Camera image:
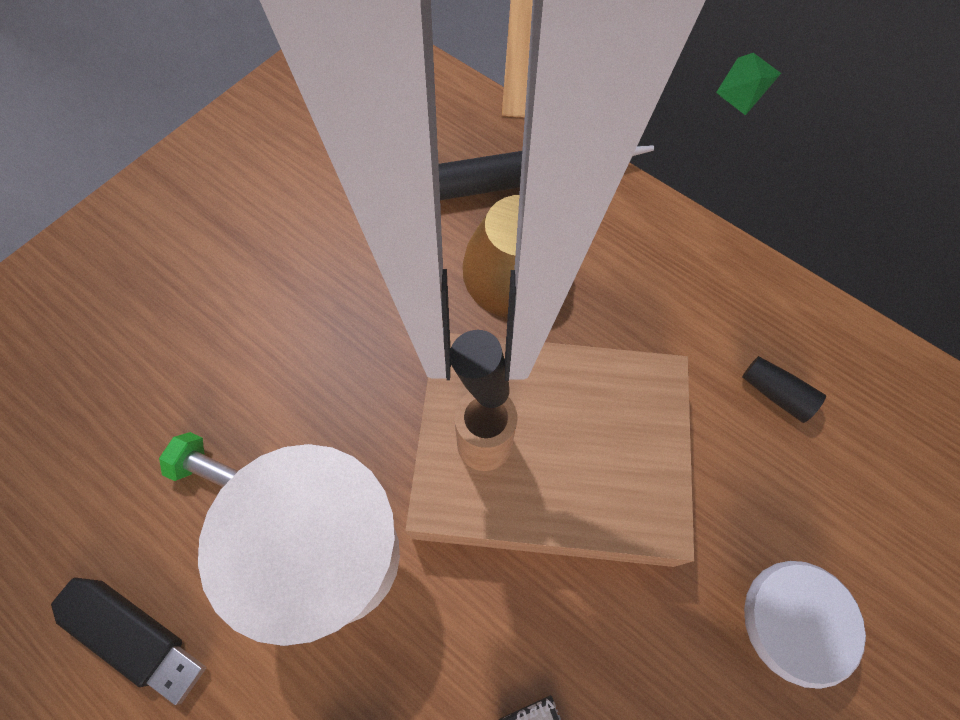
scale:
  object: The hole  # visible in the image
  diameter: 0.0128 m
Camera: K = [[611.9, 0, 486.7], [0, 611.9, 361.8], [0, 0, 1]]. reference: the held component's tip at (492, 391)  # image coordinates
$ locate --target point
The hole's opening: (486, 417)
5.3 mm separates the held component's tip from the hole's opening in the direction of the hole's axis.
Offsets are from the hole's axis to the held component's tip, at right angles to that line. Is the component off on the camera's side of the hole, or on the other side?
the other side
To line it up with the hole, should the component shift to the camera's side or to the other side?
the camera's side
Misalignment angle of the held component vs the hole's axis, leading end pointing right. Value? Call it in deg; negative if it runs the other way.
10
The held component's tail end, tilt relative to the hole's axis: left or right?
Left
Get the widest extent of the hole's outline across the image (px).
44
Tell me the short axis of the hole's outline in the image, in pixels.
42
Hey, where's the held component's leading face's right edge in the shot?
(509, 391)
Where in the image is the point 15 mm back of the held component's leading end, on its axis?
(483, 371)
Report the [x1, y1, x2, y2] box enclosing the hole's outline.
[464, 396, 507, 438]
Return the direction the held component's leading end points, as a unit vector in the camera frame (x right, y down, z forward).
[0.16, 0.39, 0.91]
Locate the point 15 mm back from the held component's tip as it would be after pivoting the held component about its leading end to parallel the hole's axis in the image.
(493, 371)
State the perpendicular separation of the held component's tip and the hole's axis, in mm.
6.2
